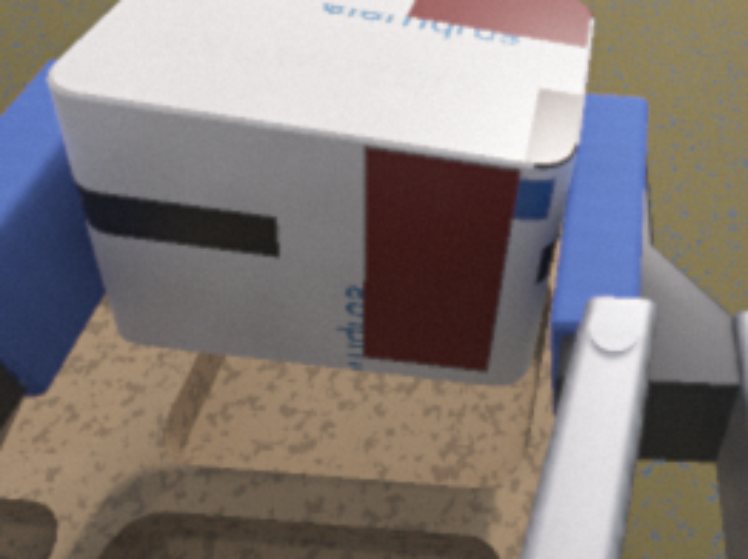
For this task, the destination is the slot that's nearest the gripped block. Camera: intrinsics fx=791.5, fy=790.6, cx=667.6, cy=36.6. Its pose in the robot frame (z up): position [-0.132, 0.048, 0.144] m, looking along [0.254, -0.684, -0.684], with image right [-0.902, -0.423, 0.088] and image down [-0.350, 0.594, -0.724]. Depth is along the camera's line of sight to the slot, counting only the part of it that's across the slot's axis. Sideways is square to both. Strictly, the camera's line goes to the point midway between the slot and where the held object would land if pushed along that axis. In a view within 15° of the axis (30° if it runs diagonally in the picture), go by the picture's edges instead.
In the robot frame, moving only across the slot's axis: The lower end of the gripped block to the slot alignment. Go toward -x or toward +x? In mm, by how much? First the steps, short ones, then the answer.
Move to the right ≈ -2.7 mm, along [-0.55, -0.83, 0.00]
Move further from the camera ≈ 2.2 mm, along [0.83, -0.55, 0.00]
x: -2.7 × -0.55 + 2.2 × 0.83 = 3.3 mm
Answer: 3.3 mm +x
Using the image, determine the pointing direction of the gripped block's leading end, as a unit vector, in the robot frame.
[0.06, 0.19, -0.98]
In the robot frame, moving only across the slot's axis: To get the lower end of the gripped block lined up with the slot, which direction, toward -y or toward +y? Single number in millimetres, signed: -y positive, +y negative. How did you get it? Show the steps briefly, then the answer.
Move to the right ≈ -2.7 mm, along [-0.55, -0.83, 0.00]
Move further from the camera ≈ 2.2 mm, along [0.83, -0.55, 0.00]
y: -2.7 × -0.83 + 2.2 × -0.55 = 1.0 mm
Answer: -1.0
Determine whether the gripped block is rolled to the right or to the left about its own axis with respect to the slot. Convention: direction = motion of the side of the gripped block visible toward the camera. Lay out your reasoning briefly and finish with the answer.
Across its leading end, its midline runs from (174, 238) to (539, 287)
Matched to the slot, that would run from (177, 233) to (538, 291)
So it's rolled about 2° to the right
Answer: Right
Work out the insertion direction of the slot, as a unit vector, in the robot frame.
[0.00, 0.00, -1.00]
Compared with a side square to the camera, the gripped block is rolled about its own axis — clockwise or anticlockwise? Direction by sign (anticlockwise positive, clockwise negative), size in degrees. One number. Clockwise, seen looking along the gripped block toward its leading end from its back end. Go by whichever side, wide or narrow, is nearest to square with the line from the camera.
-16
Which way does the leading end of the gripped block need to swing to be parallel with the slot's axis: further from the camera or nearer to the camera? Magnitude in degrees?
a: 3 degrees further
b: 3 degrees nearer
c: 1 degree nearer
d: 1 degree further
a
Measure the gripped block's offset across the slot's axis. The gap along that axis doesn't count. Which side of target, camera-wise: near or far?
Near.
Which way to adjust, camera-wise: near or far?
Far.
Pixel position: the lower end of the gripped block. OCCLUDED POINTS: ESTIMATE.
(362, 263)
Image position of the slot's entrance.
(373, 354)
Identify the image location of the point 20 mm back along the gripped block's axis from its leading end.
(363, 160)
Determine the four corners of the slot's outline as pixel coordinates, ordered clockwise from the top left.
(252, 242), (557, 269), (520, 491), (145, 461)
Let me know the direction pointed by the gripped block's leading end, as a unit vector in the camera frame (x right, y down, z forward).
[-0.22, 0.80, 0.55]
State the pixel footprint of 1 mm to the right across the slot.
6.8
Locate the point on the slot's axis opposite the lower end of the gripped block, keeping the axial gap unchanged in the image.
(338, 259)
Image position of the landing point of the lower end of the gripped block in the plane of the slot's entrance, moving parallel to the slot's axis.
(393, 358)
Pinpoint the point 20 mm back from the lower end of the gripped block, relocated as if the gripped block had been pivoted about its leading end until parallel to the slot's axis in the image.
(333, 176)
